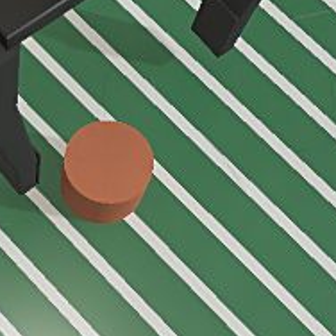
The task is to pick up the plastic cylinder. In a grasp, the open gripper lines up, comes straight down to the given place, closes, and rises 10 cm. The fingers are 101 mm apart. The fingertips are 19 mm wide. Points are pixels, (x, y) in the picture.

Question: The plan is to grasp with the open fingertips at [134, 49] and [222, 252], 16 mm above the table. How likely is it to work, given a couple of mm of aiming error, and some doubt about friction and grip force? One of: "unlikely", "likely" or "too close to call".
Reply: unlikely
